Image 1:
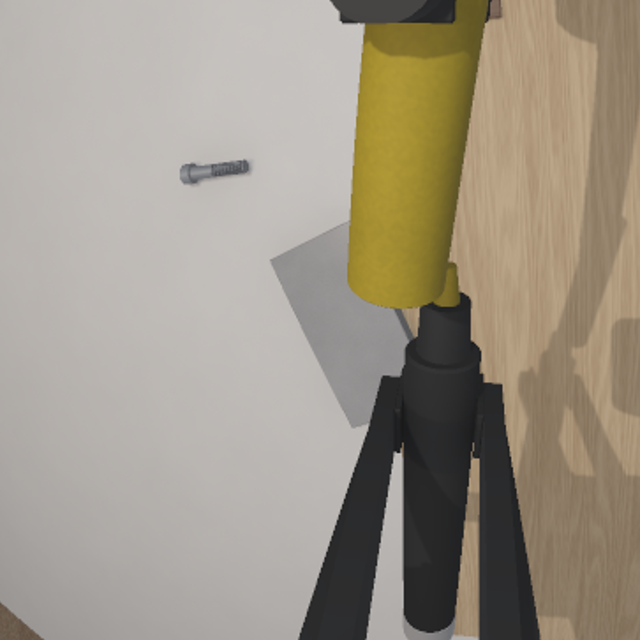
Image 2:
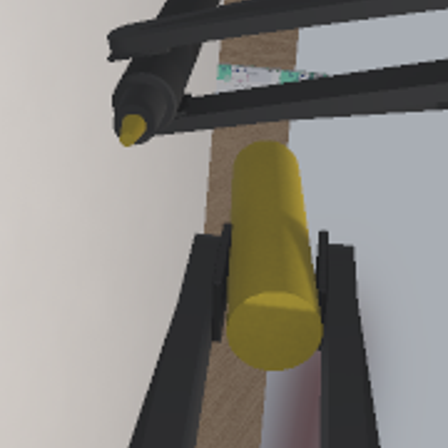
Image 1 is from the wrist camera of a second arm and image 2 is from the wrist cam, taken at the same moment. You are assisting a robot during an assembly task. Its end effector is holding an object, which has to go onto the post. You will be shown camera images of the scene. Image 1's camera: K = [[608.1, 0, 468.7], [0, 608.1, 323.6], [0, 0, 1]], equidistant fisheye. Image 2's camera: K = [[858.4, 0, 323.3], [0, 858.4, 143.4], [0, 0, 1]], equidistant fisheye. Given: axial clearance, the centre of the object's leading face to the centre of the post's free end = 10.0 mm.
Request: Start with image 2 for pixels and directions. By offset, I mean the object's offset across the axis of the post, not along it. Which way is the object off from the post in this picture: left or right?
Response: right
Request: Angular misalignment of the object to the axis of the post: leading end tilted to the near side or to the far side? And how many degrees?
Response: 6 degrees to the far side
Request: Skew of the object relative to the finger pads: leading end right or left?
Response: left
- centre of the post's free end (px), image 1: x=448, y=264
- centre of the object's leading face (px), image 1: x=396, y=282
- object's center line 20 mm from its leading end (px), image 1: x=410, y=137
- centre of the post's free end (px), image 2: x=127, y=140
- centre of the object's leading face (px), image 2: x=265, y=170
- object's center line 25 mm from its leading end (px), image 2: x=268, y=229
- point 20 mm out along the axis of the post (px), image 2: x=105, y=187
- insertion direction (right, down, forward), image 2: [0.00, -0.44, 0.90]
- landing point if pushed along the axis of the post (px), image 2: x=268, y=147
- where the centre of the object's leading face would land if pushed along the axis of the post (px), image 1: x=395, y=346
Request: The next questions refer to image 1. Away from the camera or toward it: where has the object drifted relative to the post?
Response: Toward it
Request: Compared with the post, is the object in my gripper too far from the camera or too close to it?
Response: It's too close to the camera.
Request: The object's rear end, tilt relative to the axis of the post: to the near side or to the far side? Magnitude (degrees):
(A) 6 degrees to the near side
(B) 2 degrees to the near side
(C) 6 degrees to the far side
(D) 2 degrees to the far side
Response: A
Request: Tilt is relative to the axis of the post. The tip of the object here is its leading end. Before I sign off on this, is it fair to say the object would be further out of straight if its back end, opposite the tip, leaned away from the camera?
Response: No
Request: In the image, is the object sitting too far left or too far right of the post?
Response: Left
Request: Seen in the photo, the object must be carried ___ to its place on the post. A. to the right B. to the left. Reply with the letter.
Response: A
